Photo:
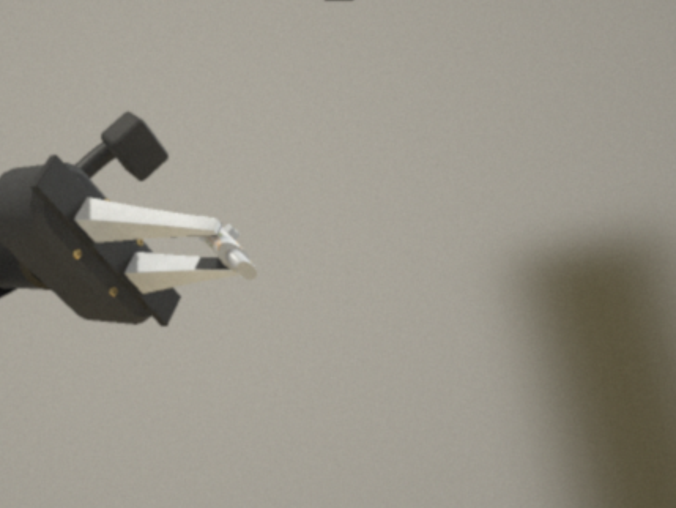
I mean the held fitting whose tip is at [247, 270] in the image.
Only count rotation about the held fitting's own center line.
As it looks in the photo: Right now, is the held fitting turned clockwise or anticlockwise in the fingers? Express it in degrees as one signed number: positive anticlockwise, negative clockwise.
9
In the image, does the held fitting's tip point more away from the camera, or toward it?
Toward
